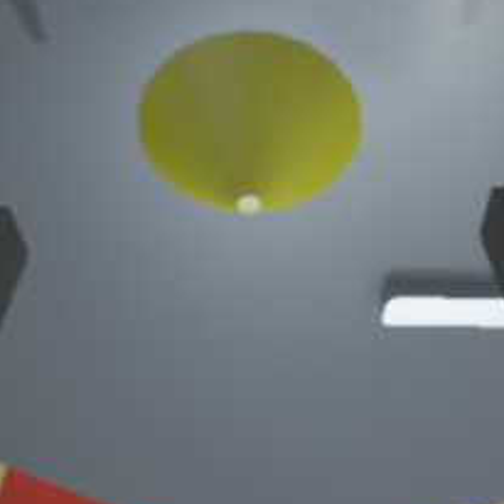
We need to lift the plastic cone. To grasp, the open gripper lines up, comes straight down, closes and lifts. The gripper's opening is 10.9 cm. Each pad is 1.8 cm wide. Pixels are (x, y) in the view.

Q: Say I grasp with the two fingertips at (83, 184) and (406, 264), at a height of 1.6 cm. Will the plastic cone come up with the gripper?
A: No
